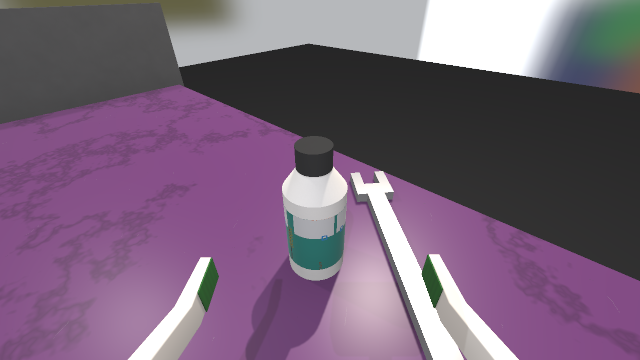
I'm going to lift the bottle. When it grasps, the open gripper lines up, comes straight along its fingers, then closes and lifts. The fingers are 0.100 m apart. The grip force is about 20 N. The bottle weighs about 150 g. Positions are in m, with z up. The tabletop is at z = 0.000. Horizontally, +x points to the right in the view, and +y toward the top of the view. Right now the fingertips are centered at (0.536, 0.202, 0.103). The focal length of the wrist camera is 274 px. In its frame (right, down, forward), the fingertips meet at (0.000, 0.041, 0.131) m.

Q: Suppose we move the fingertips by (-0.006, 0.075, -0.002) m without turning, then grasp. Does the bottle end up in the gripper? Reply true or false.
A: false

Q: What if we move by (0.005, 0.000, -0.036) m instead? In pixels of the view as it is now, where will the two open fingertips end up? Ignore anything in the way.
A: (239, 308) and (419, 306)

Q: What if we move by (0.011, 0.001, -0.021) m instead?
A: (246, 290) and (435, 287)
